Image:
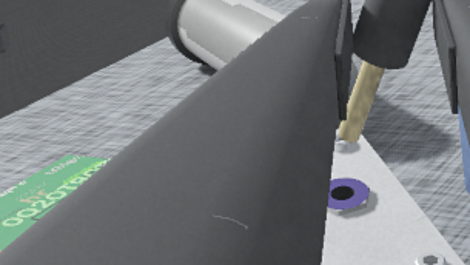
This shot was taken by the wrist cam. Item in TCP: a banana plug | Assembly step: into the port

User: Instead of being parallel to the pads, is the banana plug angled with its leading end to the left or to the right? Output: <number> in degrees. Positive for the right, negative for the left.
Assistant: -22
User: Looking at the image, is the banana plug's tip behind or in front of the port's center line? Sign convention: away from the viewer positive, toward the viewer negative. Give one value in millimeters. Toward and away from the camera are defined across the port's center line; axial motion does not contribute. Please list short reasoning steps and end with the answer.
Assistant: Leading end at (347, 138), port at (342, 193)
Gap along the axis ≈ 16.0 mm
Pushed straight in, it lands at (354, 210)
Its miss has a component of 18.7 px toward the viewer
Scale that way ≈ 3.19 px/mm
Offset = 18.7 / 3.19 = 5.9 mm
=> -5.9
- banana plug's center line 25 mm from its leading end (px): (391, 17)
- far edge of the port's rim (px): (341, 186)
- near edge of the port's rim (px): (343, 200)
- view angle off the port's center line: 54°
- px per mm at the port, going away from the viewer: 3.1
